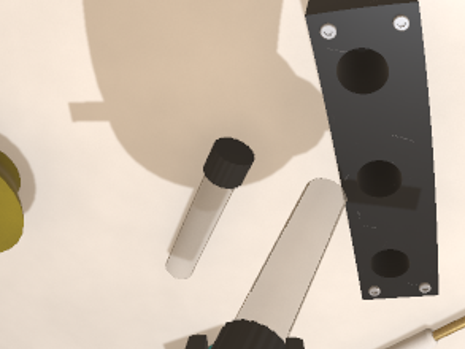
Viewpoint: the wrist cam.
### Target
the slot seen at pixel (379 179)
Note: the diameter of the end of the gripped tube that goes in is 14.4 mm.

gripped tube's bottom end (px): [325, 194]
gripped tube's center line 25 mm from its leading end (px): [303, 241]
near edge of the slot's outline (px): [380, 160]
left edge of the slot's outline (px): [356, 178]
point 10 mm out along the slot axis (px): [380, 197]
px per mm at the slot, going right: 3.0
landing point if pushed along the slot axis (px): [326, 187]
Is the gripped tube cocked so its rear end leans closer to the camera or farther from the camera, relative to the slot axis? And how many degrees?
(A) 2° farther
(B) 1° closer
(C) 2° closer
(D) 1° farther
C
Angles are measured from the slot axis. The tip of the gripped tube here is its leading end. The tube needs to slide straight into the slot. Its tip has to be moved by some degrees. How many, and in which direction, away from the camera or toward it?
2 degrees, toward the camera.
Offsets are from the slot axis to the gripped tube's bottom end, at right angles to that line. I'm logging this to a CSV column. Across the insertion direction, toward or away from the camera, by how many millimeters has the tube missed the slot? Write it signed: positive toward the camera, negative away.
-4
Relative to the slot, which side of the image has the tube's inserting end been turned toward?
Right
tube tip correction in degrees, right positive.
-13
